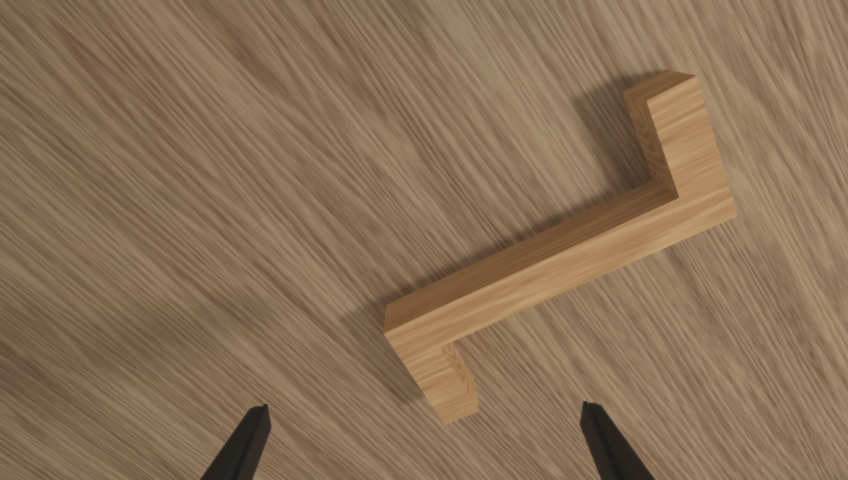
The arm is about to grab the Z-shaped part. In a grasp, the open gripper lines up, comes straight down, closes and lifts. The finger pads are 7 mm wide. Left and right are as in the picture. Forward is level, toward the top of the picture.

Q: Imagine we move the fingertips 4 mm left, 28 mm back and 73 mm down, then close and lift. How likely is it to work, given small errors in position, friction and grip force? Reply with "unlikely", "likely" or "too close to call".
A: too close to call

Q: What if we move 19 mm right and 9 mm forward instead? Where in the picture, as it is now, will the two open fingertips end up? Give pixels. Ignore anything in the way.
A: [349, 384] and [670, 381]

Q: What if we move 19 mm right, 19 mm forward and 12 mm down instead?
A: [353, 315] and [654, 312]

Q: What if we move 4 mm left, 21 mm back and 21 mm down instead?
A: [285, 418] and [536, 416]

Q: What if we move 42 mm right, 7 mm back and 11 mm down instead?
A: [447, 403] and [725, 400]

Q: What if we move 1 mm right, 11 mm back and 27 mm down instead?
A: [303, 378] and [551, 376]

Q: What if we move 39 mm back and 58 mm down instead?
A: [327, 381] and [521, 380]

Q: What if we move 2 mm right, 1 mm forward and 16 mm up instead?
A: [256, 470] and [613, 467]
